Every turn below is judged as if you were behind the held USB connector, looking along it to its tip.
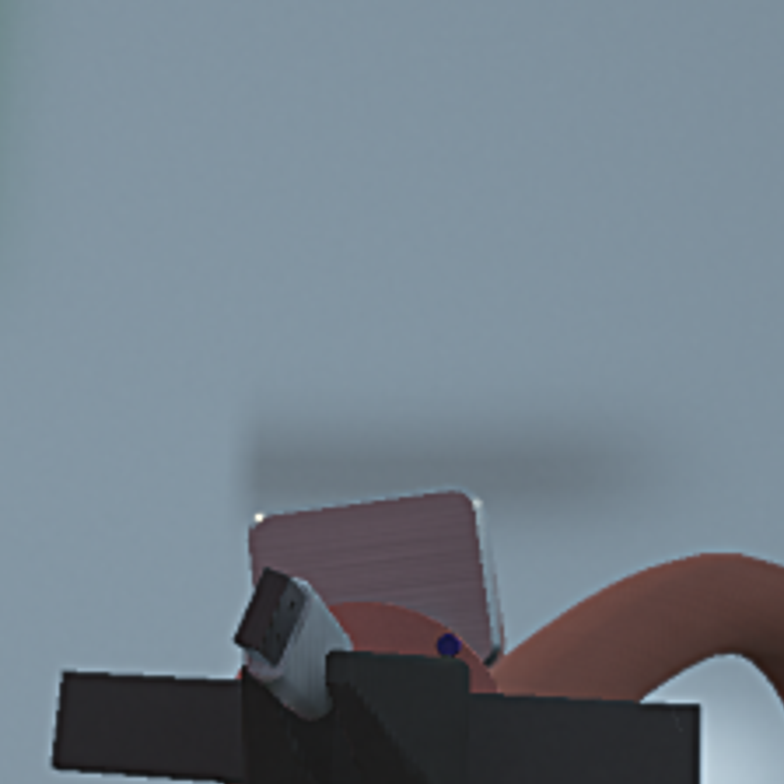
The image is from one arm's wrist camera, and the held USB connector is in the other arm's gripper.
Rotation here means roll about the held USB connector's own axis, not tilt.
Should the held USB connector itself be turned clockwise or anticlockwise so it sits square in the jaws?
clockwise
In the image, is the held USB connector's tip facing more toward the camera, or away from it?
toward
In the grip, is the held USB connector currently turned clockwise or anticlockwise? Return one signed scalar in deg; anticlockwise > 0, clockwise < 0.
+19.1
